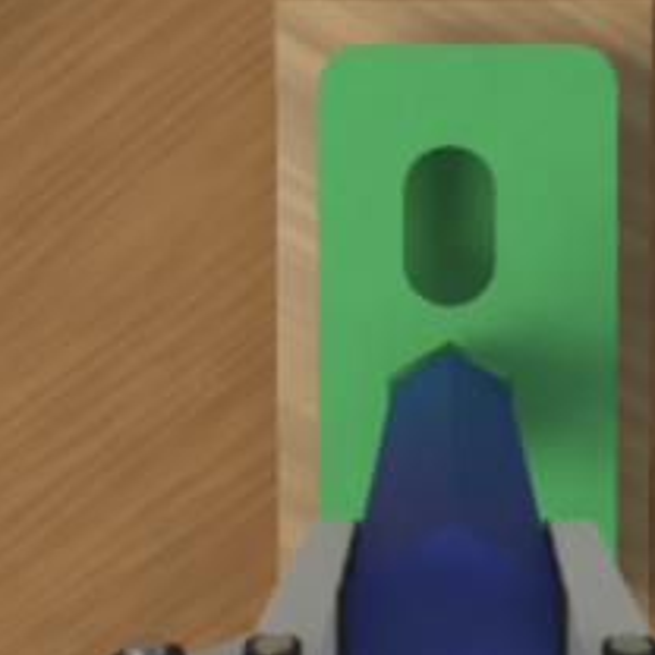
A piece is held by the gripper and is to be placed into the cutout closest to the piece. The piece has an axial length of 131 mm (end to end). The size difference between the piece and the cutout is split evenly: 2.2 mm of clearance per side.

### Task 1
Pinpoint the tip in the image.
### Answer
(449, 413)
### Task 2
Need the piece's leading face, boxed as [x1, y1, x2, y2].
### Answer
[393, 353, 506, 474]
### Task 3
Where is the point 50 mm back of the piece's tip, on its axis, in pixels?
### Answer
(450, 471)
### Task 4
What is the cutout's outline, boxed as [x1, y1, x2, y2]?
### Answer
[386, 345, 512, 480]
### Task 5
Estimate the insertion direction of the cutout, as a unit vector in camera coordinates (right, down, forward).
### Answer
[0.00, -0.02, 1.00]
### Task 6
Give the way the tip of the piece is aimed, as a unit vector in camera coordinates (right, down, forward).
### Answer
[0.00, -0.03, 1.00]
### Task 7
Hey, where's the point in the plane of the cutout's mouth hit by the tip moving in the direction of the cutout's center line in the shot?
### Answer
(449, 405)
